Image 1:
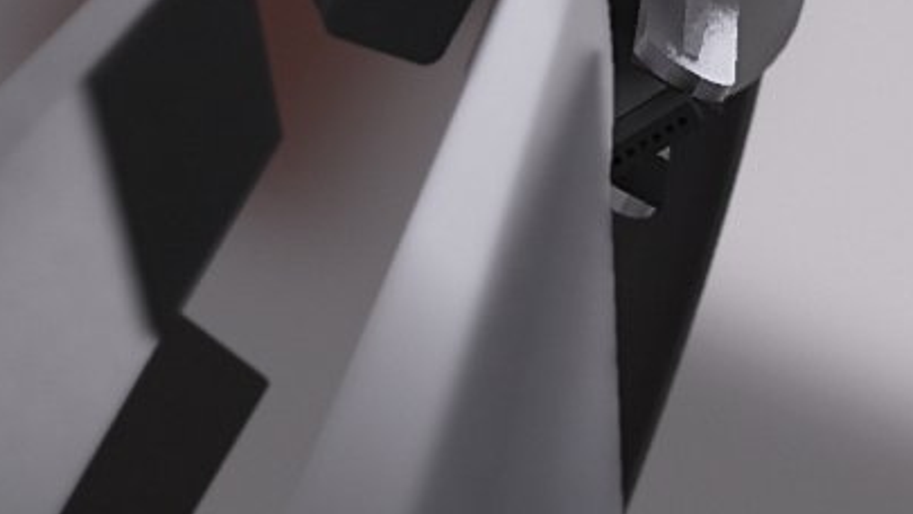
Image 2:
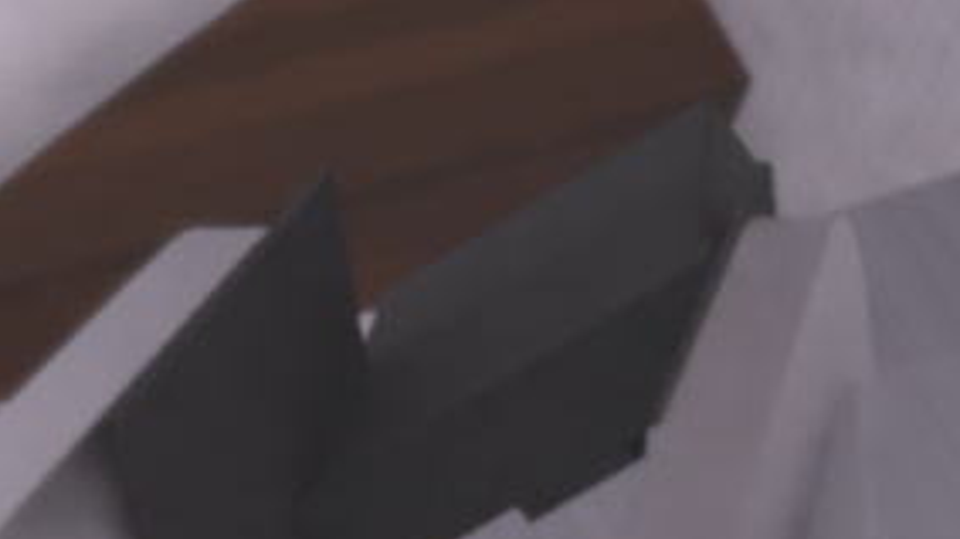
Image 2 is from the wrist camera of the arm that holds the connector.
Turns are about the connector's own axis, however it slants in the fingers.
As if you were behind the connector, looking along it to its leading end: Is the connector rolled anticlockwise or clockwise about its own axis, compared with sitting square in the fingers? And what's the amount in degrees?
27.9 deg anticlockwise
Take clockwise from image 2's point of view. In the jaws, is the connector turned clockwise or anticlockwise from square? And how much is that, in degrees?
27.9 deg anticlockwise
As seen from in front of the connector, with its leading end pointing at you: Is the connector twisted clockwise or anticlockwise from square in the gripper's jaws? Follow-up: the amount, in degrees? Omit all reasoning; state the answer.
27.9 deg clockwise
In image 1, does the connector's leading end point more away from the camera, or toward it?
toward
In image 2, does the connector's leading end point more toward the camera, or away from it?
away
